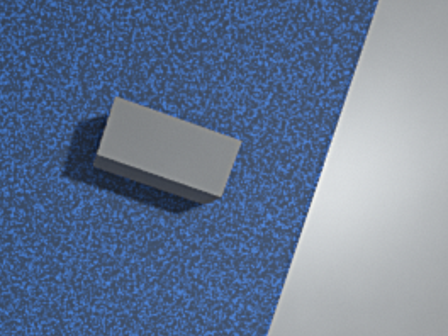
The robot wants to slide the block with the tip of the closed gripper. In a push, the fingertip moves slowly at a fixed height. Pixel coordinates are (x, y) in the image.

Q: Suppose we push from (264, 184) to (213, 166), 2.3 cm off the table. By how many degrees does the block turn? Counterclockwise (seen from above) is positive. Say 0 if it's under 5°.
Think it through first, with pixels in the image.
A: In the image, it goes mostly left.
The center of mass is at (163, 154). Projected to the push's height, it's at (167, 150).
The push's line passes through the center of mass.
Pushing left, through the center of mass, slides it with almost no turn.
Answer: 0
